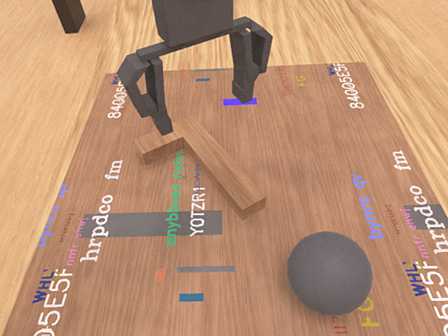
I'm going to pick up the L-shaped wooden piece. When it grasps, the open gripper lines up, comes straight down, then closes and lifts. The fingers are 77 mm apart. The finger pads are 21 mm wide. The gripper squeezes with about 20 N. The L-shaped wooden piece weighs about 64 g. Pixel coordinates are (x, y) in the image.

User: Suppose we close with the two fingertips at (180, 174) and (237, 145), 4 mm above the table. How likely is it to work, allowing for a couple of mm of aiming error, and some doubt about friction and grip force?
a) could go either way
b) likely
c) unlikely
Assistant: b
